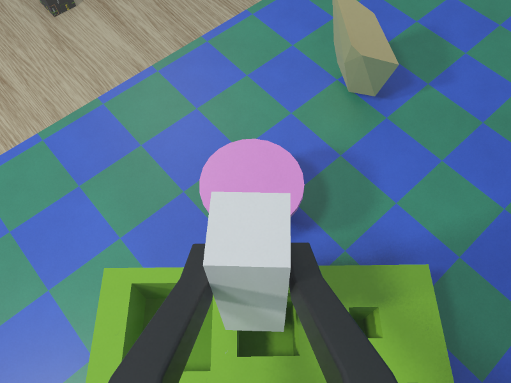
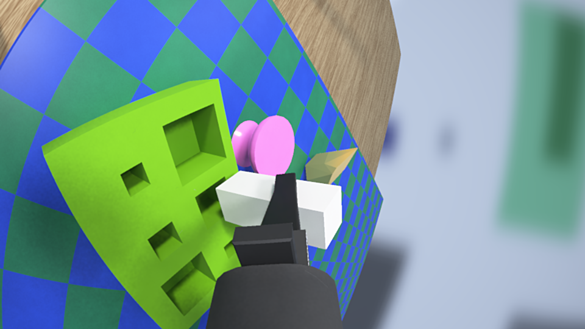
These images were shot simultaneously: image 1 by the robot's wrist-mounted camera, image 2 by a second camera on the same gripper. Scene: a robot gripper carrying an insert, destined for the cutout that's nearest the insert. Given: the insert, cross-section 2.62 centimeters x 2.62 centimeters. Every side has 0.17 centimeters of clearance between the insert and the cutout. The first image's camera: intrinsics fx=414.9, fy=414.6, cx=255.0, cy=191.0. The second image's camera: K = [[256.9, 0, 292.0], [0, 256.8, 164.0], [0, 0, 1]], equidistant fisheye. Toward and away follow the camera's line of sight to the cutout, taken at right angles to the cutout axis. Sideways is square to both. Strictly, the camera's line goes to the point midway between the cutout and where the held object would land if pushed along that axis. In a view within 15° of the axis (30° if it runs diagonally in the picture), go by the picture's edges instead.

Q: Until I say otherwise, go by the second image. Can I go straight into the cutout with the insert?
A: No. Swing the insert's tail end 5 degrees toward the bottom of the picture, pivoting on its tip. Roll it 3 degrees anticlockwise, as seen from its tail end. Move the insert 9.5 mm toward the bottom of the picture. Then push it straight in.
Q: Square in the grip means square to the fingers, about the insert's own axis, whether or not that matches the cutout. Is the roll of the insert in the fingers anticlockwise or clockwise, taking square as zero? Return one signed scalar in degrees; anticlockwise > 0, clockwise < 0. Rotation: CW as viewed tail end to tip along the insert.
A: -3
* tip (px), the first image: [255, 302]
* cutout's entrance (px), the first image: [267, 323]
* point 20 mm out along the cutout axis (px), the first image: [269, 315]
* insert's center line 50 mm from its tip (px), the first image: [251, 259]
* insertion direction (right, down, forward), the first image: [-0.01, 0.47, 0.88]
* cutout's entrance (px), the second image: [215, 203]
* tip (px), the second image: [232, 195]
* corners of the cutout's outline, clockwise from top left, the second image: [194, 197], [224, 176], [234, 207], [207, 229]
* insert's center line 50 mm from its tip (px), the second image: [294, 209]
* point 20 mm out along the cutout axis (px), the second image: [235, 211]
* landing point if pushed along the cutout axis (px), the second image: [221, 191]
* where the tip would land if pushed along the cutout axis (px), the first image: [255, 307]
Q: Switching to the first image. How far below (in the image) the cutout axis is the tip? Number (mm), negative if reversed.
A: -7.6
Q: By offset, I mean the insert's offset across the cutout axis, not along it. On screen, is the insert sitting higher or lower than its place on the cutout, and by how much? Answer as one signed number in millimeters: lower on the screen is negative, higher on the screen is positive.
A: +7.6 mm
